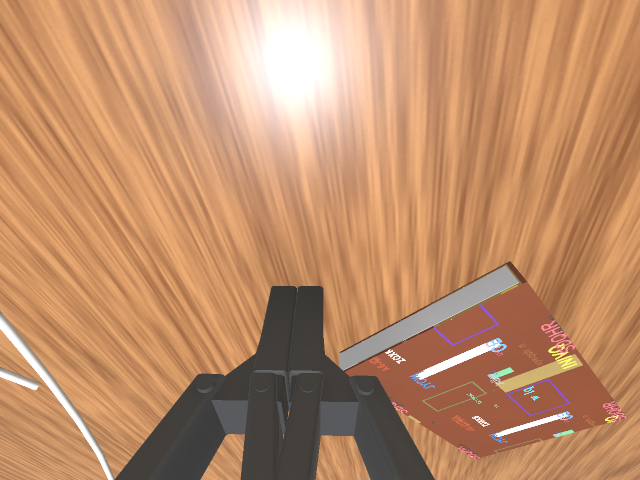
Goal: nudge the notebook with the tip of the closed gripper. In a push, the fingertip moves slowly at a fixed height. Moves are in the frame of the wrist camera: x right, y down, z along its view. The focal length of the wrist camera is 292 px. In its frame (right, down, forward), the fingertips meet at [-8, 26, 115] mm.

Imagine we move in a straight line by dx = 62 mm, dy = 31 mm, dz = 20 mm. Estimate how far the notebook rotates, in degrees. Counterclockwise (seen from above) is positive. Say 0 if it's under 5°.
0

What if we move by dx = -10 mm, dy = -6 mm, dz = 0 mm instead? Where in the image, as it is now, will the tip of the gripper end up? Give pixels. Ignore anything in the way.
[274, 292]
